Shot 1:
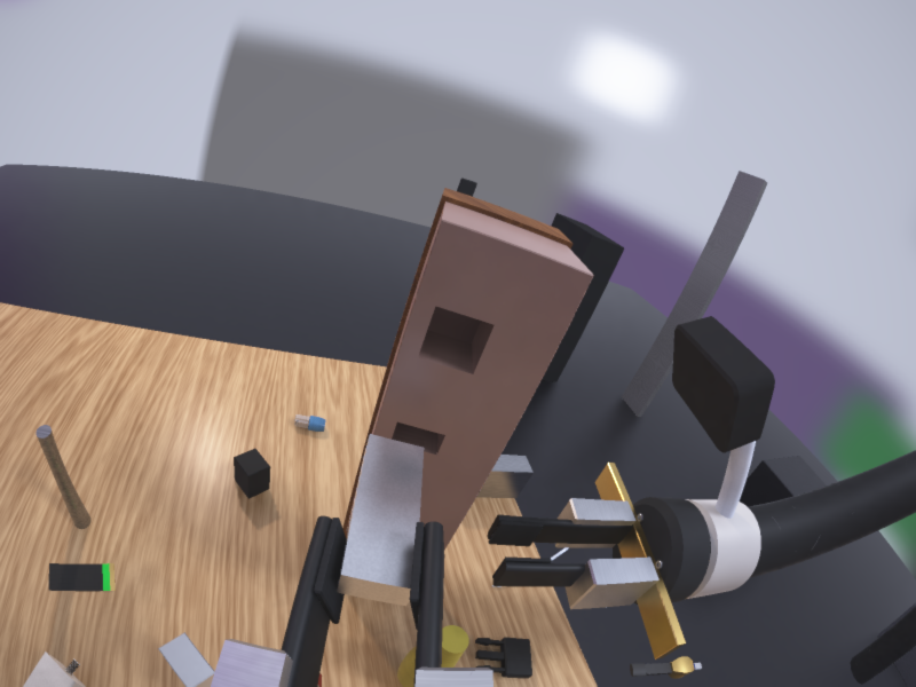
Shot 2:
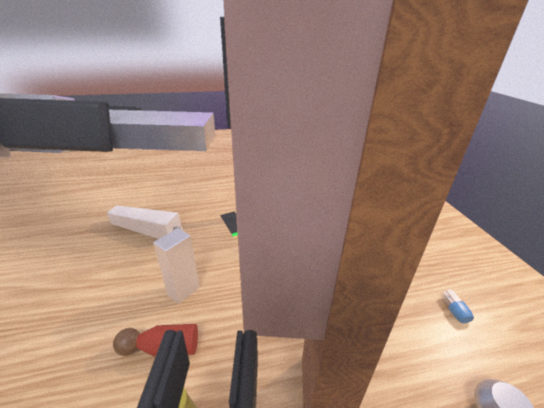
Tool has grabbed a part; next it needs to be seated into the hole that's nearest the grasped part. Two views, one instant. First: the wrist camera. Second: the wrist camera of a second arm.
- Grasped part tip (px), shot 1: [393, 451]
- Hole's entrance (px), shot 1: [417, 439]
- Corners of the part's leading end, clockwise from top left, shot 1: [369, 433], [424, 447], [415, 468], [363, 455]
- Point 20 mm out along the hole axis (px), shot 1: [413, 474]
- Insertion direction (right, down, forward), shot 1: [0.00, -0.49, 0.87]
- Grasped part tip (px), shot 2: [210, 131]
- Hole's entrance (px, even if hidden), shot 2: [248, 156]
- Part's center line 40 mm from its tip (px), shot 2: [122, 128]
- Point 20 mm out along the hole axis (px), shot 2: [203, 154]
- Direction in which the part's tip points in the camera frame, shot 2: [1.00, 0.03, -0.02]
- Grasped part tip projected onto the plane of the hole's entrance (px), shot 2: [250, 132]
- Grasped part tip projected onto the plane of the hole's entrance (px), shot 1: [399, 419]
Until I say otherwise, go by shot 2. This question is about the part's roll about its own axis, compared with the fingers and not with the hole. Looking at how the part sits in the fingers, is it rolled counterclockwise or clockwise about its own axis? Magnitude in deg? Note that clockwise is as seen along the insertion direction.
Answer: Clockwise, 18.9 degrees
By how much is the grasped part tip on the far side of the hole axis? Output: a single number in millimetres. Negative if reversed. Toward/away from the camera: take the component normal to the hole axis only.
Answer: +6
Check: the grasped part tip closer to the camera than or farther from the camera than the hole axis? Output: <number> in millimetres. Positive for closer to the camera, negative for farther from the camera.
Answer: -6
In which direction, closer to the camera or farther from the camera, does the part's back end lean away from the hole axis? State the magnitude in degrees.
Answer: Closer, 1.3 degrees
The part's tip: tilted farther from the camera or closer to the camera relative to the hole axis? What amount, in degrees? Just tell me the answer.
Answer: Farther, 1.3 degrees
